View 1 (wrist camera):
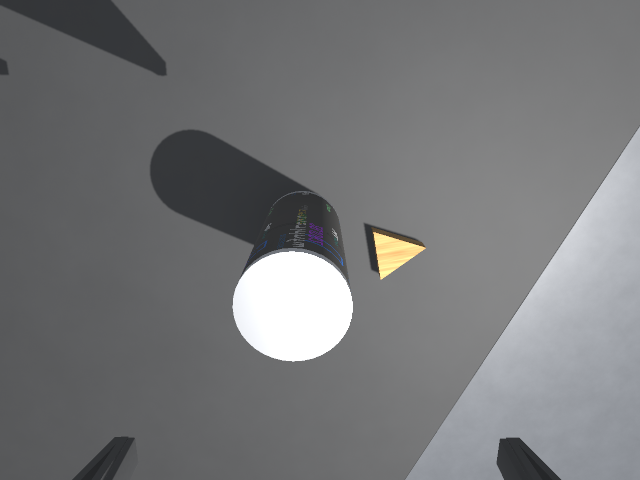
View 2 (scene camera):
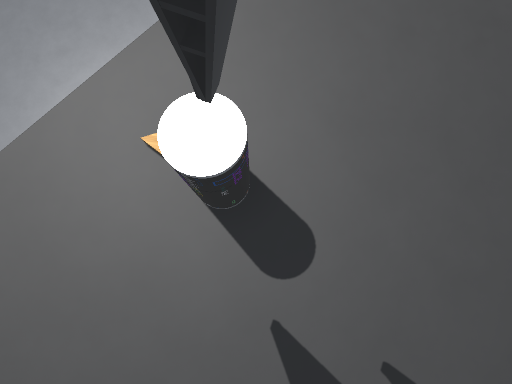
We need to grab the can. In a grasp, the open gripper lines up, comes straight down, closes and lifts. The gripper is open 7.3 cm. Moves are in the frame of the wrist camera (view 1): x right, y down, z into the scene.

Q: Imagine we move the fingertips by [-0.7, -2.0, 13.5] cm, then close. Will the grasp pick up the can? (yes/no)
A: yes
